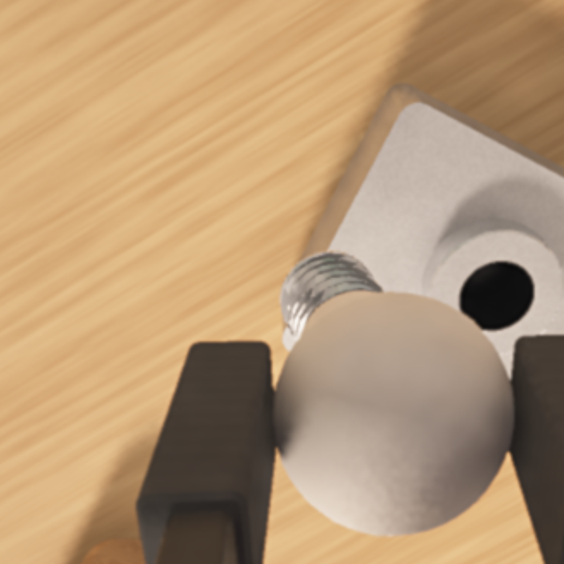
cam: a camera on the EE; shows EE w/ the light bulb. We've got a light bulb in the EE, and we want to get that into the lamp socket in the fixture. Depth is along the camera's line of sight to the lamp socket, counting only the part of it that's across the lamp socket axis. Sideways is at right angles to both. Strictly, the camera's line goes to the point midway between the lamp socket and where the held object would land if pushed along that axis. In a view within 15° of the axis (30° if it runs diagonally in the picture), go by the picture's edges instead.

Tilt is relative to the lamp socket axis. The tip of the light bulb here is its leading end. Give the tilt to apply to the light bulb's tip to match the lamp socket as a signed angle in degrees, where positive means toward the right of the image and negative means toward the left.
+9°

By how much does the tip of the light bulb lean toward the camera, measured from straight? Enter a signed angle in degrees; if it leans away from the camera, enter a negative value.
4°

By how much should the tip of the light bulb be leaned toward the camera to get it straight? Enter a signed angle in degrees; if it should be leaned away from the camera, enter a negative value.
-4°

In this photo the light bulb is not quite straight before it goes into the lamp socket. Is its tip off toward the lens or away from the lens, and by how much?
Toward the lens, 4°

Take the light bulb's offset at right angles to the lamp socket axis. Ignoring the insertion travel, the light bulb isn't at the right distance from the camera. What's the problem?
It's too close to the camera.

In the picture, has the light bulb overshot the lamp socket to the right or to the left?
It has overshot to the left.

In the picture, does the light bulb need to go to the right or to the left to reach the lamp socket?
It needs to go to the right.

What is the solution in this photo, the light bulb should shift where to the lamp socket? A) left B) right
B
